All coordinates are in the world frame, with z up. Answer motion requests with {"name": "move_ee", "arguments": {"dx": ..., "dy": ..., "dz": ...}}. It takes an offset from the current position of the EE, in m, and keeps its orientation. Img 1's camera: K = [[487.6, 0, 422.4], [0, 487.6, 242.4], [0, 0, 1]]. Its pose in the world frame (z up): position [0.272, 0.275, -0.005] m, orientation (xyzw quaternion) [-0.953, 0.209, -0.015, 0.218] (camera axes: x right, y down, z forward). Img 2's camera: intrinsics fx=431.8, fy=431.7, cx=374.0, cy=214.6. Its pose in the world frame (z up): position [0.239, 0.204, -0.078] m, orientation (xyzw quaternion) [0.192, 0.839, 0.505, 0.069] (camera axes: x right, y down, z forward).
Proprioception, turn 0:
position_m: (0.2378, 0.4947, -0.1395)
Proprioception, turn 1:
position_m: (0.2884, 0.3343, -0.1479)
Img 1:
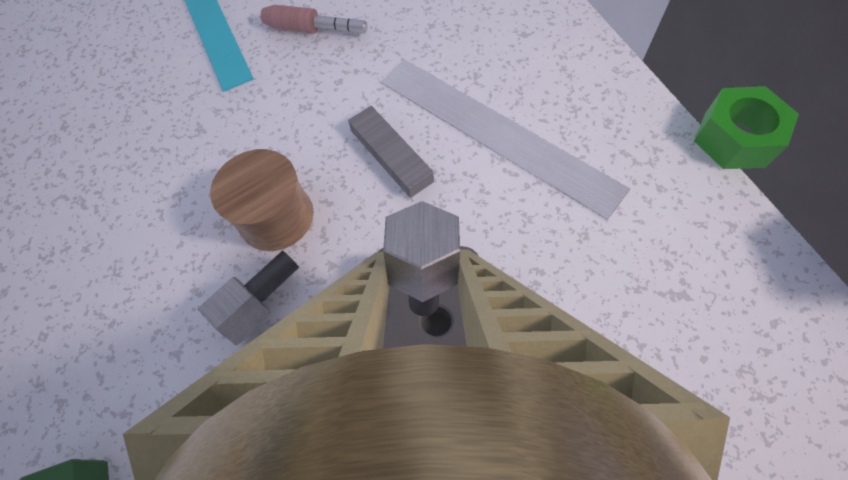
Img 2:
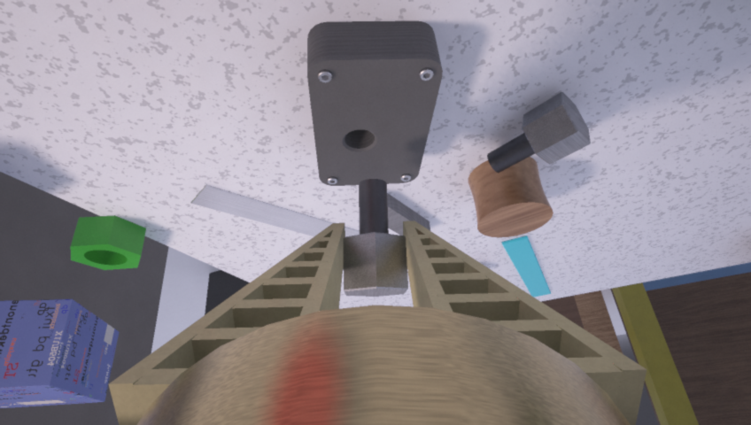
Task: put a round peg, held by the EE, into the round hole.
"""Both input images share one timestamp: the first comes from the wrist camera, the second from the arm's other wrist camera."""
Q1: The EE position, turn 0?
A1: (0.2378, 0.4947, -0.1395)
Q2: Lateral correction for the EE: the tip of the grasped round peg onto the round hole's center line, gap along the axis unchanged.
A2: {"name": "move_ee", "arguments": {"dx": 0.0028, "dy": -0.0021, "dz": 0.0000}}
